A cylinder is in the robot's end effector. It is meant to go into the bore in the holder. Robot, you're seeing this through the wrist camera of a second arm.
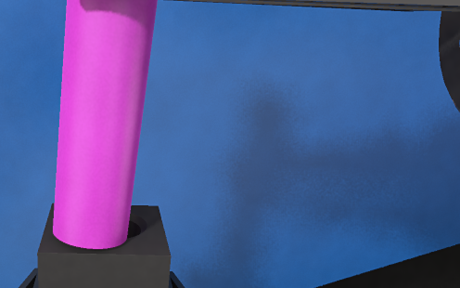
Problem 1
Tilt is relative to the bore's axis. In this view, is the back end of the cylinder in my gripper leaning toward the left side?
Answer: No
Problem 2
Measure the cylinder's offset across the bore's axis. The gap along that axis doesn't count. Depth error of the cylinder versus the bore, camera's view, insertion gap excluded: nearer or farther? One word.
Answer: nearer
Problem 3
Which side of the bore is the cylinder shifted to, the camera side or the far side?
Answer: The camera side, 12.7 mm.
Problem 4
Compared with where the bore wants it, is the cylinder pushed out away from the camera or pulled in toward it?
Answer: Pulled in
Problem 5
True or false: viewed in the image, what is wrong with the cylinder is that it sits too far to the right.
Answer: False
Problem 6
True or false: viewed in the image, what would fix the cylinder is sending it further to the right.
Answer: True
